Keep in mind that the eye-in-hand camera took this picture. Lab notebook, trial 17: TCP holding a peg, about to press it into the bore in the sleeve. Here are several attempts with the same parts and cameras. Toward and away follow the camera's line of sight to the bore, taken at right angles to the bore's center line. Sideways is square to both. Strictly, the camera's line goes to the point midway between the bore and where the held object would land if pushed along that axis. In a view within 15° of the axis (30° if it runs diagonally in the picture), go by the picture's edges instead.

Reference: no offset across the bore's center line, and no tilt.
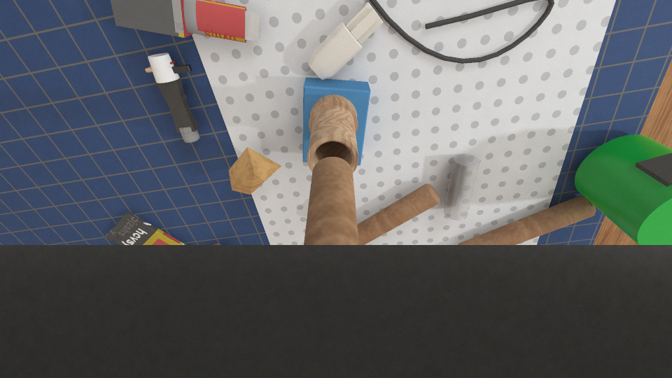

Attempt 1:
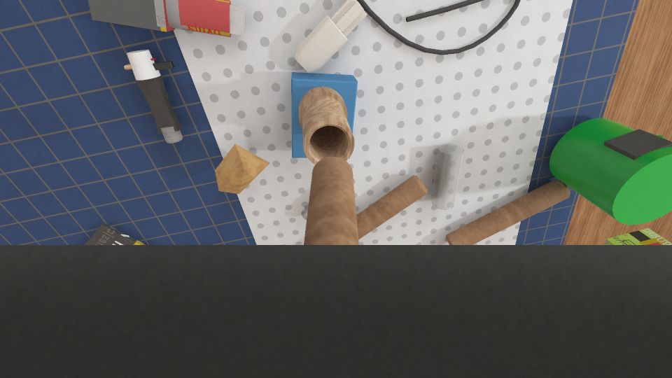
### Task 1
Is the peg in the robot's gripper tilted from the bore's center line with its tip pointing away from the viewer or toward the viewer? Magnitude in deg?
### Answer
toward, 2°
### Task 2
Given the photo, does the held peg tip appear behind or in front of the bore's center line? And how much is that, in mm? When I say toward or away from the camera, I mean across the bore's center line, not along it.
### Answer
behind, 6.0 mm
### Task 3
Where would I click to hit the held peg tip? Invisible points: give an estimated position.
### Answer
(332, 171)
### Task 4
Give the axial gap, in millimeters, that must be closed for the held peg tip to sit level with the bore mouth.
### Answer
13.0 mm

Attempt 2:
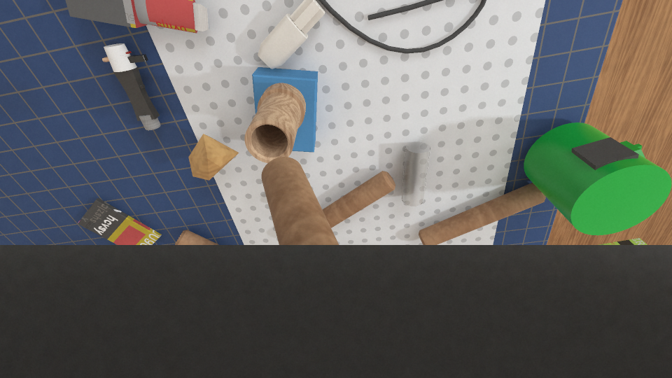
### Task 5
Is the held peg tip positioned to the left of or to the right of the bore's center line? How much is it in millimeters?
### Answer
right, 8.8 mm
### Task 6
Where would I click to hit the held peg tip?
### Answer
(281, 172)
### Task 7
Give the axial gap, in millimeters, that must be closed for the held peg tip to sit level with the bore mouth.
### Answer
24.7 mm
